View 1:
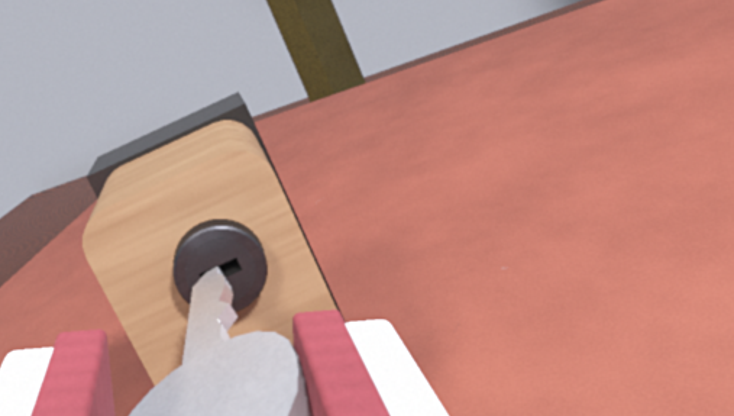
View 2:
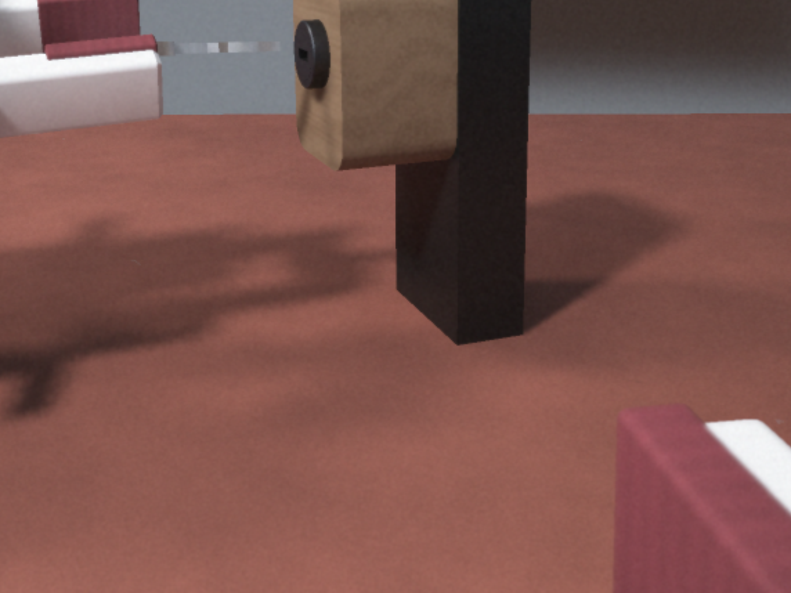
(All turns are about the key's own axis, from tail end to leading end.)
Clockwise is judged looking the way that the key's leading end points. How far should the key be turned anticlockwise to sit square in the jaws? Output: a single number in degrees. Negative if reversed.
-29
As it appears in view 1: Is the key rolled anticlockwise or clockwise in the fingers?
Anticlockwise
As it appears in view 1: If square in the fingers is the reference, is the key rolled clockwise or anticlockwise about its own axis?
Anticlockwise
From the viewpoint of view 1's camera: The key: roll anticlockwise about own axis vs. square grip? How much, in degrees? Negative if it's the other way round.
29
